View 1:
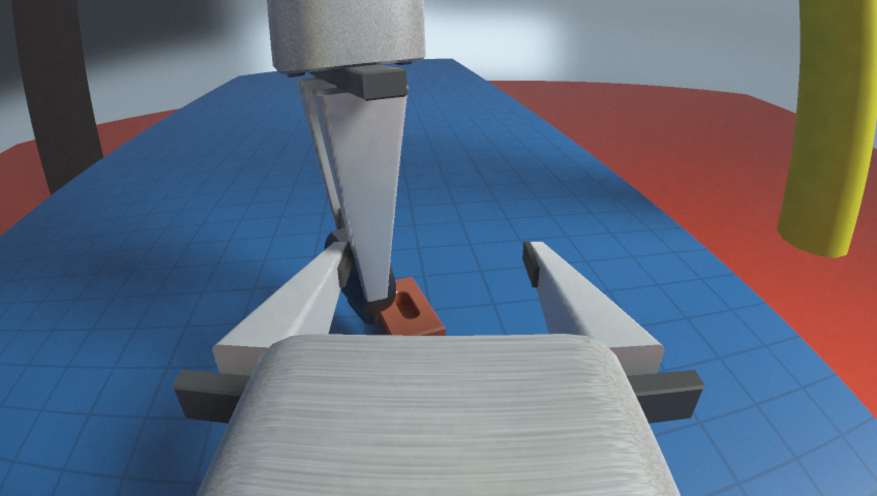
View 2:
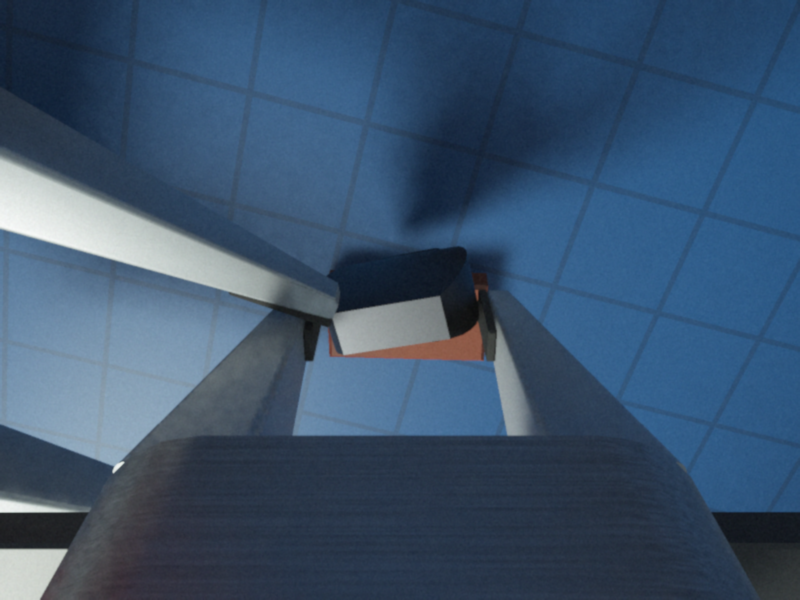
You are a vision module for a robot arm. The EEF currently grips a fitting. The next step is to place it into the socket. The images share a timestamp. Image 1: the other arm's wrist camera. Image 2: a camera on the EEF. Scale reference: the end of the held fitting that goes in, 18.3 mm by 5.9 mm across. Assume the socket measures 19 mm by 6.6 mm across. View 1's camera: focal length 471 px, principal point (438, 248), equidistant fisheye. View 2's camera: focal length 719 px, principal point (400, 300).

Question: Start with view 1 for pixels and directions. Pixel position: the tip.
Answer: (362, 310)

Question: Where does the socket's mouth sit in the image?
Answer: (405, 304)

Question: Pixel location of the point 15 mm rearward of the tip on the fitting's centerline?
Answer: (359, 279)

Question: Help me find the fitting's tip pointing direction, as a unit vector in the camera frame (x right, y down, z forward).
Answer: [-0.02, 0.83, 0.56]

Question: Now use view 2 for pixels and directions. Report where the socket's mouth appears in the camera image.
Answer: (407, 327)

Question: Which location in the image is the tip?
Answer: (411, 263)

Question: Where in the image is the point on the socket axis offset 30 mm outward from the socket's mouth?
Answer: (400, 396)

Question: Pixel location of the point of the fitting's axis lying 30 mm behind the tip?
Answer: (391, 323)

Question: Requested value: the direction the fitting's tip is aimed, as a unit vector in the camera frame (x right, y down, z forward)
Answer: [0.14, -0.42, 0.90]

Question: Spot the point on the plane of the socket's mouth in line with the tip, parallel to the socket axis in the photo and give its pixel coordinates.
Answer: (411, 262)

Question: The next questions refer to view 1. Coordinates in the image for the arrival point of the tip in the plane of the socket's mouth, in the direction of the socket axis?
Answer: (362, 312)

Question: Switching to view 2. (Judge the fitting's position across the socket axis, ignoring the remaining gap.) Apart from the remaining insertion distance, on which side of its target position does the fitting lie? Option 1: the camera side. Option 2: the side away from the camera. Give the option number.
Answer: 1

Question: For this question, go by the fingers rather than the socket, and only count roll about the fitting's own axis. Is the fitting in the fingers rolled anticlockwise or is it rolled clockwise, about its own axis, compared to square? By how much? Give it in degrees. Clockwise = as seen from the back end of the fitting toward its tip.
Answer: Anticlockwise, 14°

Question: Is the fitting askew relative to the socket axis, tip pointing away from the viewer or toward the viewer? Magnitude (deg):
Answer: Toward, 1°

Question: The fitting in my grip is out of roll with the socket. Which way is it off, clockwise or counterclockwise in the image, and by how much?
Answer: Counterclockwise, by 14°.

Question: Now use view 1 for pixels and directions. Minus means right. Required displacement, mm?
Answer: -16.5 mm
